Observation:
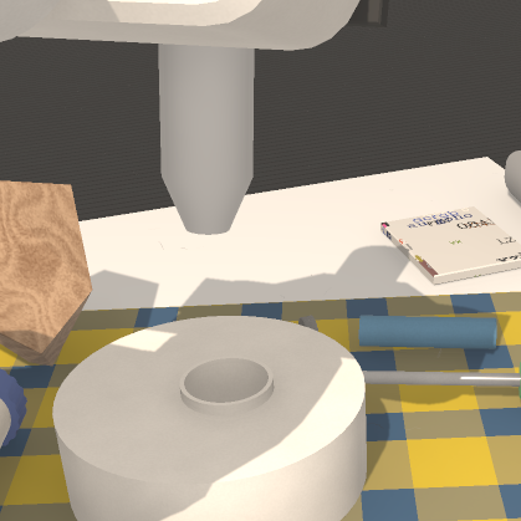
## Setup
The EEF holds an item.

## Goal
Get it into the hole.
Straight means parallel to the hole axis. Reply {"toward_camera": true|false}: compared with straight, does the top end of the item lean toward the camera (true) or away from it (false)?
{"toward_camera": false}

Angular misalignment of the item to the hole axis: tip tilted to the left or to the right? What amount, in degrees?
5° left

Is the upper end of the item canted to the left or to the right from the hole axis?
right

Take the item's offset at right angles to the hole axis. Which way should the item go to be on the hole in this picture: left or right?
right

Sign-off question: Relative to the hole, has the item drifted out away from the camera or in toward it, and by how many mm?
In toward the camera, 2.1 mm

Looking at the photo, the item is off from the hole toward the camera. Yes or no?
Yes
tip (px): (207, 228)
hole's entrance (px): (226, 379)
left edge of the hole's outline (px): (184, 383)
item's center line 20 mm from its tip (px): (207, 162)
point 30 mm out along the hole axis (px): (218, 298)
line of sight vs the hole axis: 59°
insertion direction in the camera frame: [0.04, 0.85, 0.53]
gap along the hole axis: 54.5 mm
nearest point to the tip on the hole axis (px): (210, 225)
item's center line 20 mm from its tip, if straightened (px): (201, 165)
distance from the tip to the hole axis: 2.3 mm
